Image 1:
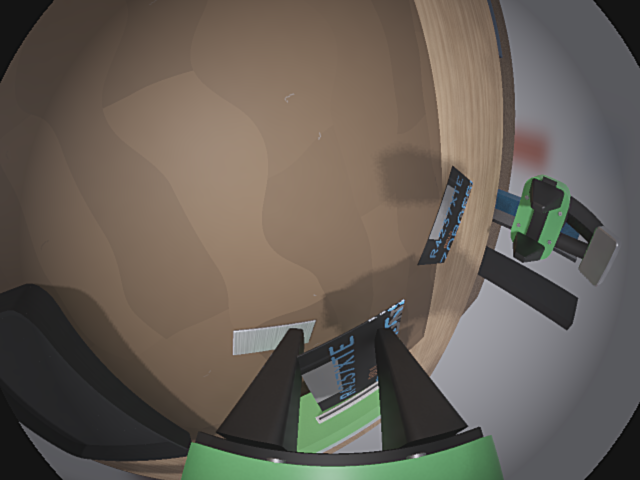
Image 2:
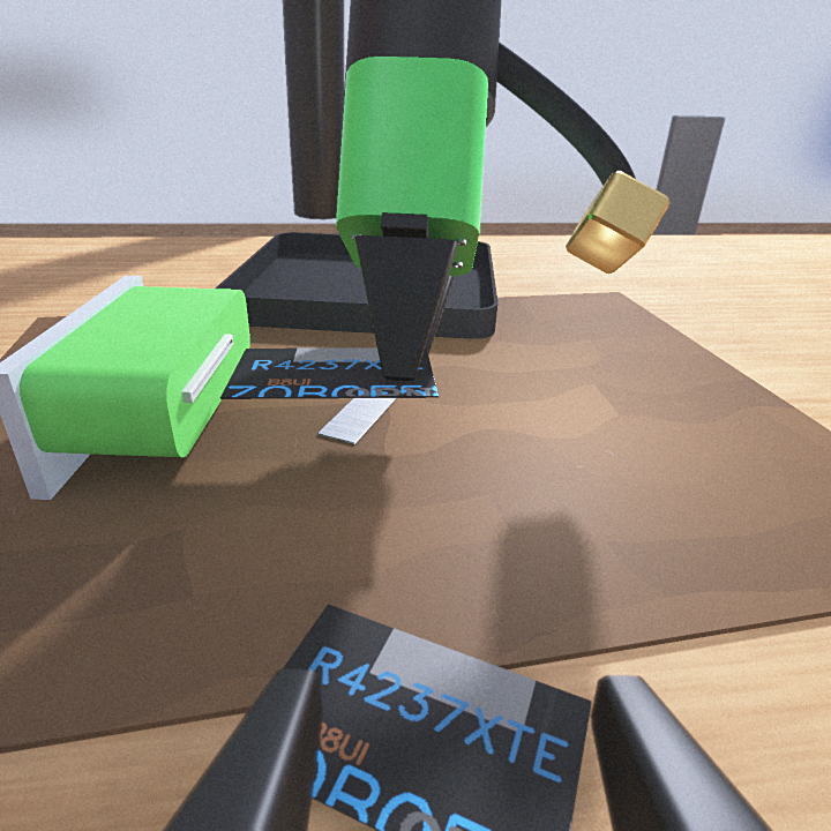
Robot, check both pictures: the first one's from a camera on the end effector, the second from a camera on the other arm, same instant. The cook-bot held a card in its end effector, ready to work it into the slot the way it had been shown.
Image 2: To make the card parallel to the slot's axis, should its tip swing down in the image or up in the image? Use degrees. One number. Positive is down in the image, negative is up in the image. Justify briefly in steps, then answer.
Tip at (234, 371)
50 mm back along its center line: (350, 370)
If it were straight, that would be at (349, 375)
The difference has a component of 4.5 px up in the image
At about 2.3 px/mm, that's 4.5 / 2.3 = 2.0 mm
Its back end leans asin(2.0 / 50) = 2° that way, so its tip points down in the image
=> -2

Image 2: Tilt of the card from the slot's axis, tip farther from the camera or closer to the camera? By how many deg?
closer, 4°

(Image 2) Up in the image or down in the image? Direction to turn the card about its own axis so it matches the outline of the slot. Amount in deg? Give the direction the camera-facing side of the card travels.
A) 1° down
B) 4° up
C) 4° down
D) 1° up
C

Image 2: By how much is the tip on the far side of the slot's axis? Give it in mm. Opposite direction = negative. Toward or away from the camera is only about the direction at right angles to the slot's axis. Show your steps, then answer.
Image 2: tip at (234, 371), slot at (214, 365)
Image 1: tip at (356, 393), slot at (351, 400)
Let g be the gap along the axis, d the offset away from image 2's camera, and s the offset downward in image 2
s ≈ 2.2 mm
In image 2 it looks 8.1 mm out along the axis: 0.95 g + 0.32 d = 8.1
In image 1 it looks 2.2 mm across the axis (right is positive): -0.97 d - 0.26 s = 2.2
Solving: g = 9.5 mm, d = -2.9 mm
=> -2.9

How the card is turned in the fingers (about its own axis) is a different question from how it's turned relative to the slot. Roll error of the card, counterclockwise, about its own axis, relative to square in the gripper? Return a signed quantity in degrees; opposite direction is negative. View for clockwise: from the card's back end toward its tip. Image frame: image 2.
29

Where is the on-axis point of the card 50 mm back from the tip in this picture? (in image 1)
(355, 365)

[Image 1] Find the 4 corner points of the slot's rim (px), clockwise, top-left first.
(318, 417), (380, 381), (381, 383), (320, 420)

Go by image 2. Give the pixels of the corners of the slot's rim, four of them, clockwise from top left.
(231, 338), (232, 342), (193, 397), (192, 393)

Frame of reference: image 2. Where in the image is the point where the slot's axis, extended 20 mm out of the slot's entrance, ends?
(260, 367)

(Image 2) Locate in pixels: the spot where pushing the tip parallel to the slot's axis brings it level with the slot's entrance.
(212, 370)

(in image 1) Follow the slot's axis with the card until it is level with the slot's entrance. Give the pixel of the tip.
(355, 397)
